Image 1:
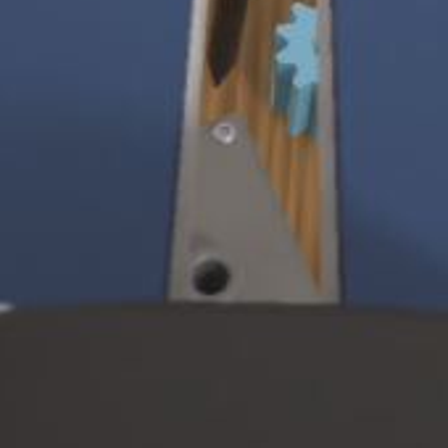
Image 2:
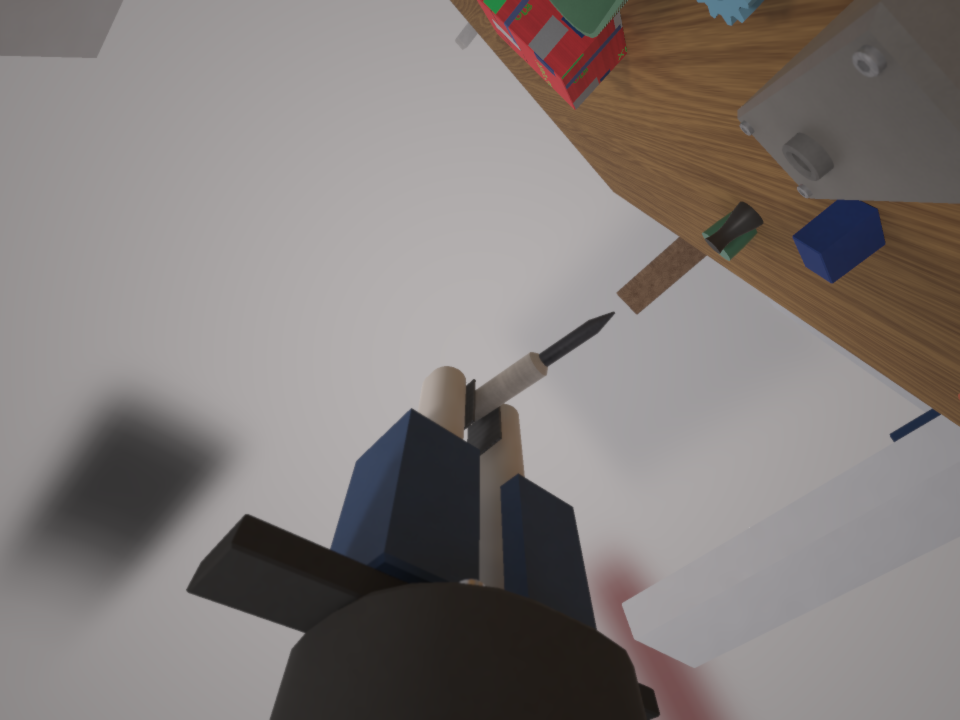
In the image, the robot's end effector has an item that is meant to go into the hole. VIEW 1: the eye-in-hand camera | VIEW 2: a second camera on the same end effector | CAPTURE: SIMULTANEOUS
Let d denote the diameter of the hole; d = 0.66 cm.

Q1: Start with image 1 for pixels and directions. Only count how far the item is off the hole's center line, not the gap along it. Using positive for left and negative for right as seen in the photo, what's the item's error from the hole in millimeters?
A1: -1.2 mm

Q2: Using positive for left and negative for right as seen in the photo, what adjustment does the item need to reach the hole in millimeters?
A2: +1.2 mm

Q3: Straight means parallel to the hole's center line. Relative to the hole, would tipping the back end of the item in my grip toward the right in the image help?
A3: No

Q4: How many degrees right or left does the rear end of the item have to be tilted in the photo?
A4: 7° left.

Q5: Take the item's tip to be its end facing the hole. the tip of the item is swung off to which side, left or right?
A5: left
